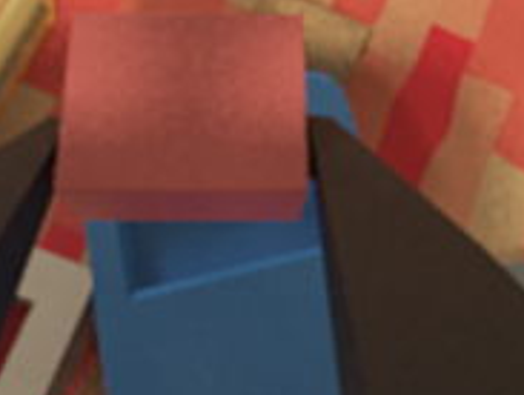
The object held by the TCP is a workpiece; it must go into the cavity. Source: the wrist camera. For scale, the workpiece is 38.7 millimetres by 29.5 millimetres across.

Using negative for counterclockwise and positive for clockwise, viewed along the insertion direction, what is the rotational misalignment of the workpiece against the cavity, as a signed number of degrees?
+13°
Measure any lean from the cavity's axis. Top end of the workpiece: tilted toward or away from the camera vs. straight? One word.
toward
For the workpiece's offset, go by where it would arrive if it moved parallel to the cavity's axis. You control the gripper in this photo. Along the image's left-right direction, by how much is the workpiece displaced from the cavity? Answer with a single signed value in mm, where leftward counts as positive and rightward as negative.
+3.9 mm
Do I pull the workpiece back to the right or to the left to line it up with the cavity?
right
